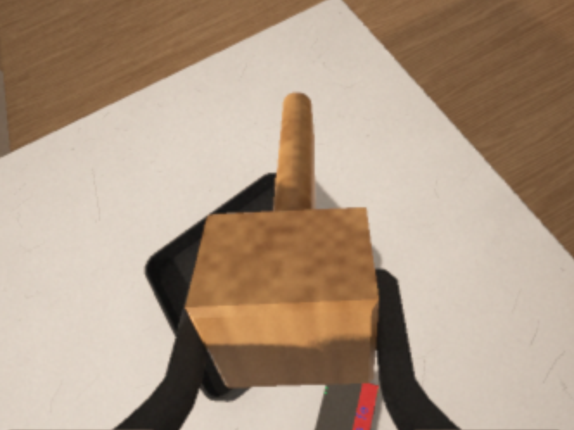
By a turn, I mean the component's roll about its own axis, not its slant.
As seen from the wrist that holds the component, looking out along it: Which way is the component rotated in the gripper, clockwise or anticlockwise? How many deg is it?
Anticlockwise, 3.7°
